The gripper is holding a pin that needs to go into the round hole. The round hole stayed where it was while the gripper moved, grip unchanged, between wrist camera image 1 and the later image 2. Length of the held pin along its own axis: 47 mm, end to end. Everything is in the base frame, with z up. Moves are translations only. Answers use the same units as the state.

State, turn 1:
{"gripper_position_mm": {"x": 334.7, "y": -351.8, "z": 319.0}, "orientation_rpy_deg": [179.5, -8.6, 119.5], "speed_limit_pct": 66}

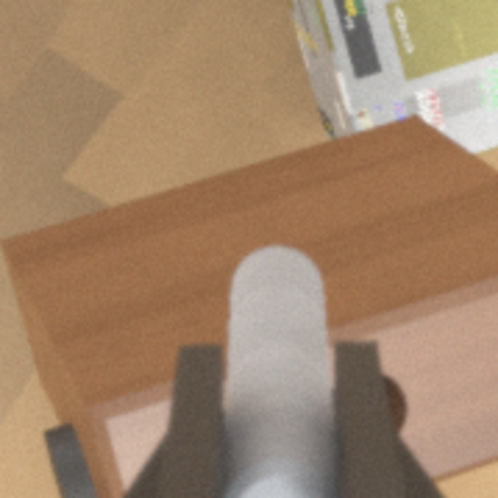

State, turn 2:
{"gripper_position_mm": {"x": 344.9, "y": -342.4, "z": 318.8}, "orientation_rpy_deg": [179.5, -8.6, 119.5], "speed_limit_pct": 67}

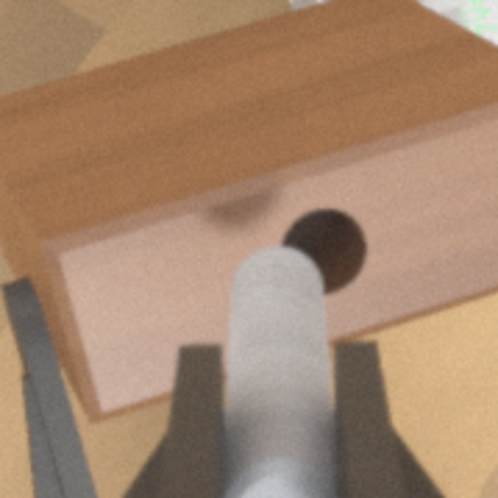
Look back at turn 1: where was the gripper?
{"x": 334.7, "y": -351.8, "z": 319.0}

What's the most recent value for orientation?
[179.5, -8.6, 119.5]

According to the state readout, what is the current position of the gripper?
{"x": 344.9, "y": -342.4, "z": 318.8}

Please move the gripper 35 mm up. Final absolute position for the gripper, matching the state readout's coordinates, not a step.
{"x": 344.9, "y": -342.4, "z": 353.8}
